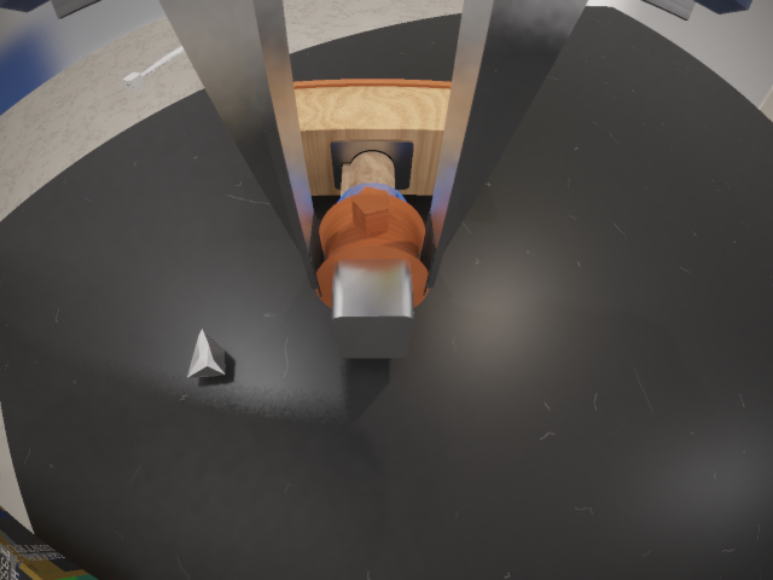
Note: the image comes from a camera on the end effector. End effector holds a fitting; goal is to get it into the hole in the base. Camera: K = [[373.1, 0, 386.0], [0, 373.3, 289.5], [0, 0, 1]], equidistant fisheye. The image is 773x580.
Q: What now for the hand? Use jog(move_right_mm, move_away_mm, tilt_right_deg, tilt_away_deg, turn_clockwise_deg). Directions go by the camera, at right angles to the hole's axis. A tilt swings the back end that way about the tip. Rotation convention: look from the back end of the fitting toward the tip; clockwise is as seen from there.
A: jog(0.0, 0.0, 0, 0, 0)
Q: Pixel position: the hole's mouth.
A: (372, 166)
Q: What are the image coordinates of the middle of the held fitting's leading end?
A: (372, 167)
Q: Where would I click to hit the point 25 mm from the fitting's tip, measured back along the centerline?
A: (372, 206)
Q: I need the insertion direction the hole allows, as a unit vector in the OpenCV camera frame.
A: [-0.02, -0.87, 0.49]
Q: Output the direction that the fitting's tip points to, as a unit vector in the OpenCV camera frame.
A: [-0.02, -0.88, 0.48]
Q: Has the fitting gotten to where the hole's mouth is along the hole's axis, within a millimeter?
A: yes
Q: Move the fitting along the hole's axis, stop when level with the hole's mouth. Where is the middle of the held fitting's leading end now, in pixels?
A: (372, 166)
